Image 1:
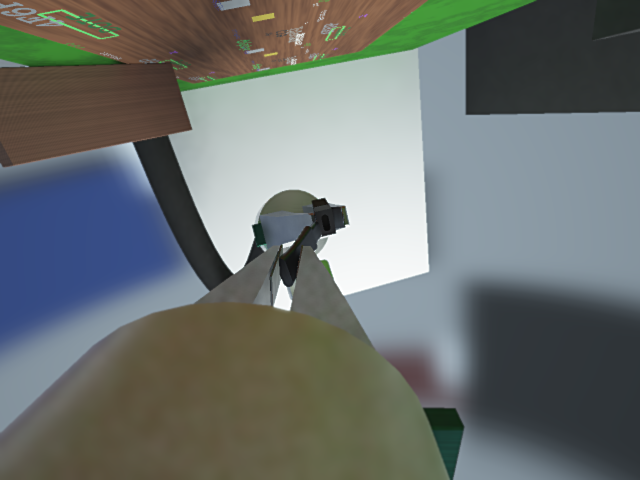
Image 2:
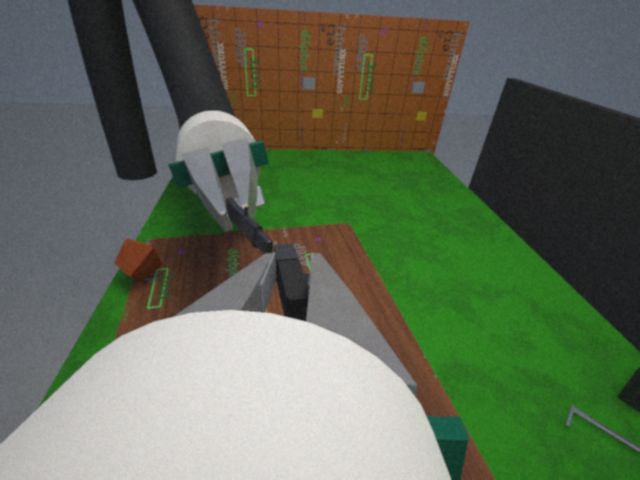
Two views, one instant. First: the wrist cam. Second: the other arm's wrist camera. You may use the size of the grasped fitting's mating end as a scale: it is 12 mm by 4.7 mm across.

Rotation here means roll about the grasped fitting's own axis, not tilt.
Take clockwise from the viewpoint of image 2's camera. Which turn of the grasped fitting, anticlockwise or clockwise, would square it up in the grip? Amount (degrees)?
18 degrees anticlockwise
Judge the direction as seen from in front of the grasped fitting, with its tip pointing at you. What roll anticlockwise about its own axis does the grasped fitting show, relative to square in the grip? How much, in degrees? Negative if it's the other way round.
-18
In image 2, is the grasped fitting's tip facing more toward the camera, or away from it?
Toward
